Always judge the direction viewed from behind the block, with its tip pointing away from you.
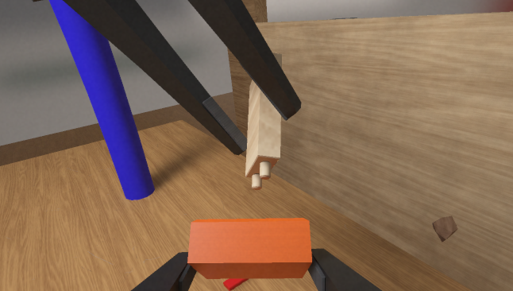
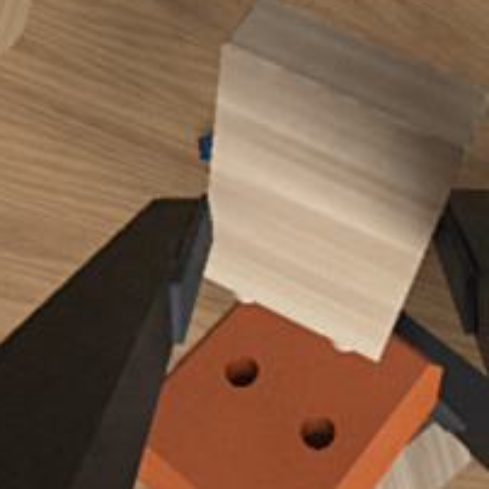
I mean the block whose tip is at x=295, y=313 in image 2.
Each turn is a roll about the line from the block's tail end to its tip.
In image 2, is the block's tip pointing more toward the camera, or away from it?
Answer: away
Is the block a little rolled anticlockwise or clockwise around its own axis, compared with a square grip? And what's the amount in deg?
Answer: 26° clockwise
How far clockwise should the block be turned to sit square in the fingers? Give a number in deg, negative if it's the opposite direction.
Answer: -26
